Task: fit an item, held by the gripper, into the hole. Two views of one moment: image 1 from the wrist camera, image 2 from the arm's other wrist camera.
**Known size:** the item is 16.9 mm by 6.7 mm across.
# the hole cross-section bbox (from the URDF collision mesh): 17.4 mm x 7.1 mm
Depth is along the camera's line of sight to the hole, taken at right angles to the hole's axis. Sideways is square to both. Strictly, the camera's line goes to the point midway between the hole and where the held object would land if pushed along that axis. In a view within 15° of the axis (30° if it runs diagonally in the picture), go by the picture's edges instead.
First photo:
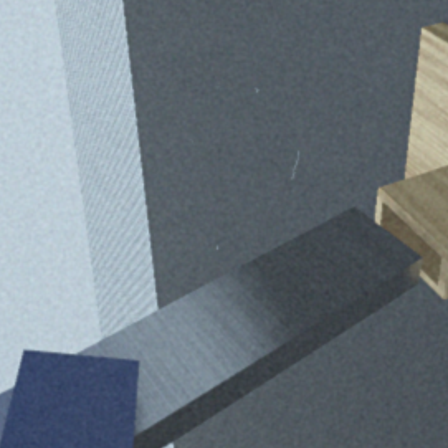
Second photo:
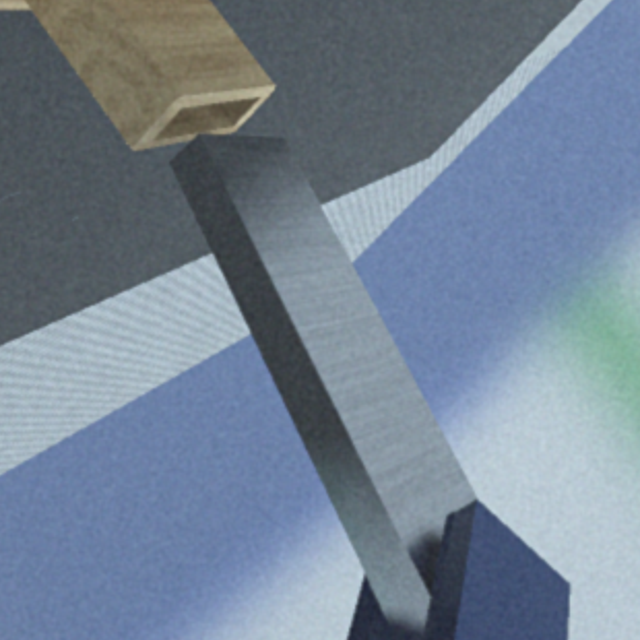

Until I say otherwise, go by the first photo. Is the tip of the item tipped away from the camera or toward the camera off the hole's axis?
away
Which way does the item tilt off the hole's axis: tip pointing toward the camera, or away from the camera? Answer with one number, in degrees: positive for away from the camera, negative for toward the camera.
+9
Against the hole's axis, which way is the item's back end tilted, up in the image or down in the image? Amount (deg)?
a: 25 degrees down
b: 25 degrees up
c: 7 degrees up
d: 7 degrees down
d
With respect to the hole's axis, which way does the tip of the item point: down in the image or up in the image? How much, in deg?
up, 7 degrees
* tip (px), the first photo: (385, 244)
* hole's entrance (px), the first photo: (409, 241)
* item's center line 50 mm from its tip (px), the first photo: (176, 365)
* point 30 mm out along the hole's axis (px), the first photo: (276, 290)
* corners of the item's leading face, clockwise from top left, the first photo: (354, 206), (423, 257), (418, 284), (350, 231)
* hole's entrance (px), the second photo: (209, 117)
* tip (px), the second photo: (229, 149)
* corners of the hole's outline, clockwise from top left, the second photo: (181, 107), (262, 96), (234, 126), (151, 141)
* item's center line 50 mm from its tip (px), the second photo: (390, 466)
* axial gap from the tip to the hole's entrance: 5.3 mm
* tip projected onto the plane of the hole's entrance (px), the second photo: (208, 121)
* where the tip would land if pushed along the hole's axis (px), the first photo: (407, 235)
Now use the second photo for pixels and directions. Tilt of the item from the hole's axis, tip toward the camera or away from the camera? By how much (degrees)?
away, 8 degrees
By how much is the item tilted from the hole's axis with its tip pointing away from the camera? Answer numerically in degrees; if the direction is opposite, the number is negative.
+8
